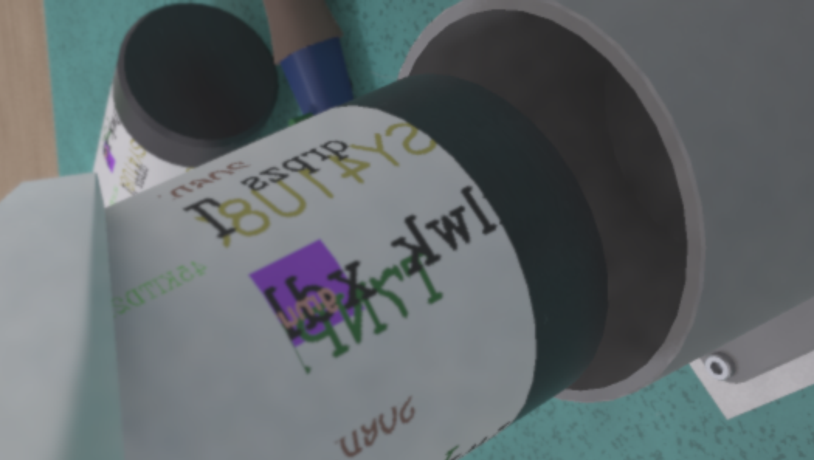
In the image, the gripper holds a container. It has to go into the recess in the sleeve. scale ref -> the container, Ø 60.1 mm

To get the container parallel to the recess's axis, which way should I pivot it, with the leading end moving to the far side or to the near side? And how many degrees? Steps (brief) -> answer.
Leading end at (465, 242)
50 mm back along its center line: (231, 368)
If it were straight, that would be at (215, 351)
The difference has a component of 7.0 px to the near side
At about 2.11 px/mm, that's 7.0 / 2.11 = 3.3 mm
Its rear end leans asin(3.3 / 50) = 4° that way, so its leading end points to the far side
Answer: 4 degrees to the near side
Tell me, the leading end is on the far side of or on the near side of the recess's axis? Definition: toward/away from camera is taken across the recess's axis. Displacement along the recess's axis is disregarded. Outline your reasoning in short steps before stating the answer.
Leading end at (465, 242), recess at (515, 211)
Gap along the axis ≈ 8.6 mm
Pushed straight in, it lands at (503, 225)
Its miss has a component of 17.0 px to the far side
Scale that way ≈ 3.8 px/mm
Offset = 17.0 / 3.8 = 4.5 mm
Answer: Far side
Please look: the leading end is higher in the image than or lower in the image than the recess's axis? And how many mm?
1.4 mm lower
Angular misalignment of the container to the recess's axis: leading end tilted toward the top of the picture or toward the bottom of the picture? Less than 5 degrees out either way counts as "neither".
neither
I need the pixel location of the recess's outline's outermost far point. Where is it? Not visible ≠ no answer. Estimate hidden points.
(416, 255)
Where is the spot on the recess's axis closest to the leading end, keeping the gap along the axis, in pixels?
(476, 228)
